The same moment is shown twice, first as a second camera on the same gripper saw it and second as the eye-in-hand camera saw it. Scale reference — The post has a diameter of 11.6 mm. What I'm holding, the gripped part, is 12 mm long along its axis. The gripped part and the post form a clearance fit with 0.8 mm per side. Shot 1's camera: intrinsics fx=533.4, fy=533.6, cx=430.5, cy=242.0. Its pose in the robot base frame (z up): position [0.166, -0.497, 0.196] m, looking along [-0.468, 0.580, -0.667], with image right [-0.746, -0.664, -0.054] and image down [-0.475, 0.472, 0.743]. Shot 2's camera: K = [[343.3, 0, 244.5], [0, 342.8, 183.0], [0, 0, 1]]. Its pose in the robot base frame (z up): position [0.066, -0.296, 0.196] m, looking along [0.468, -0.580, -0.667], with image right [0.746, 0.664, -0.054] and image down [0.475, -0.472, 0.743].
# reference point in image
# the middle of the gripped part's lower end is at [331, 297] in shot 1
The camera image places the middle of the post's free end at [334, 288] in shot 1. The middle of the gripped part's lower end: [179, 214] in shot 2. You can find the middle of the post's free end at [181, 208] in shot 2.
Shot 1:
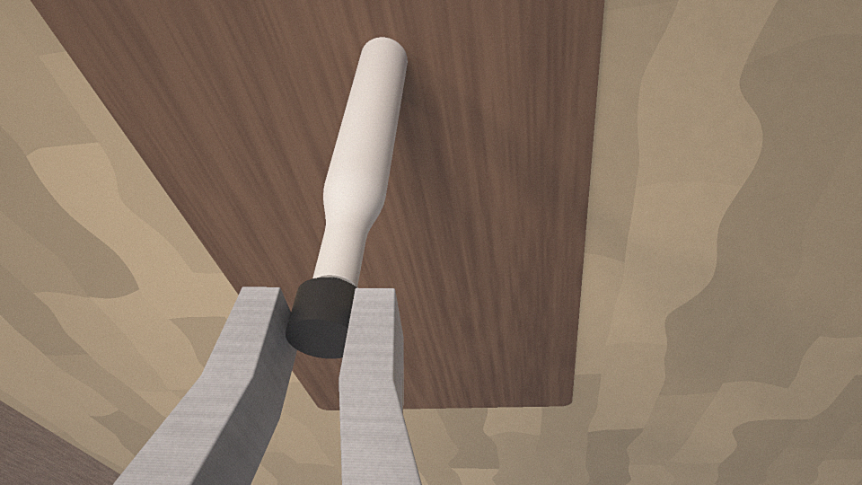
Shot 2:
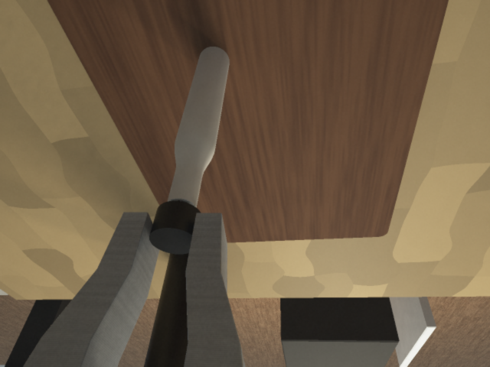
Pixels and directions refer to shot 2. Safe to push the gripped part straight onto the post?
Yes. It's lined up and straight, so push it straight on.
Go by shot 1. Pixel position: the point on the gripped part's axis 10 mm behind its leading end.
[324, 331]
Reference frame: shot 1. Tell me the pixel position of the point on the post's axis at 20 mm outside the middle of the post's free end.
[318, 357]
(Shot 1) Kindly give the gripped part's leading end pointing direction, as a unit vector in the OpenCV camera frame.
[0.05, -0.74, 0.67]
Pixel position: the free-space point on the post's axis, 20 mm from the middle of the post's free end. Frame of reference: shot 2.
[171, 252]
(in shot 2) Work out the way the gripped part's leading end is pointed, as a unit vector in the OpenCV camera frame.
[0.06, -0.74, 0.67]
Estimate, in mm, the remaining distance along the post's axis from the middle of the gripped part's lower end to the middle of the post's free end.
3 mm
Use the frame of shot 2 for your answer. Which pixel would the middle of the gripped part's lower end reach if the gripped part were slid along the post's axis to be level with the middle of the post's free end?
[181, 208]
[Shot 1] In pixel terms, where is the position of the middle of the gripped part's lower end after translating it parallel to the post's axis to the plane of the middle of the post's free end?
[334, 288]
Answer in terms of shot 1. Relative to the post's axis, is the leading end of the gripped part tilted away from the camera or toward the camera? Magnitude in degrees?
0 deg
